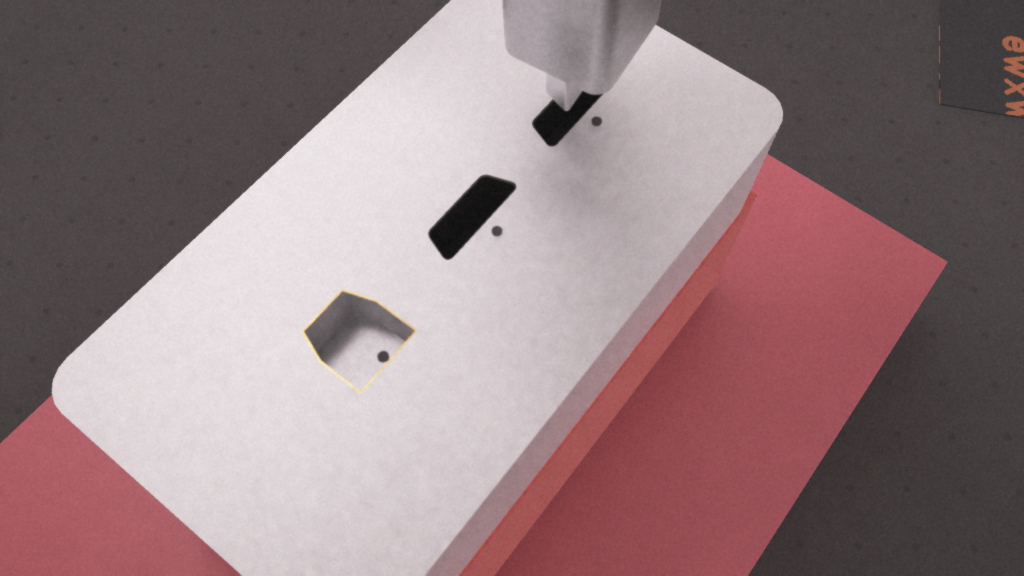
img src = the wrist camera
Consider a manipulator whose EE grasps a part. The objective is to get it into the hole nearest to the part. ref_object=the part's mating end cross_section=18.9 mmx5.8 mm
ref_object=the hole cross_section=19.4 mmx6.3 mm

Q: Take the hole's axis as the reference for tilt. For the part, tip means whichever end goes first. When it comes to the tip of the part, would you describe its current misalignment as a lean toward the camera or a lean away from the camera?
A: Away
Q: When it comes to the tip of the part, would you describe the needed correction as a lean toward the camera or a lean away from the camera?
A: Toward
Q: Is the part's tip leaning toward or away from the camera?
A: It's leaning away from the camera.
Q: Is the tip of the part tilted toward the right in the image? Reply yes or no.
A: yes
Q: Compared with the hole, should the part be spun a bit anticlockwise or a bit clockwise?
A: clockwise
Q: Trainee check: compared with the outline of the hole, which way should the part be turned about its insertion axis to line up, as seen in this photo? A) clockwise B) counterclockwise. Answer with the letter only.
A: A
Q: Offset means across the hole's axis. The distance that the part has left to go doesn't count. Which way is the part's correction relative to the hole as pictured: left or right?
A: Left
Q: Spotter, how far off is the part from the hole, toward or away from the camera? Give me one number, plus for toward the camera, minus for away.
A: -2.0 mm
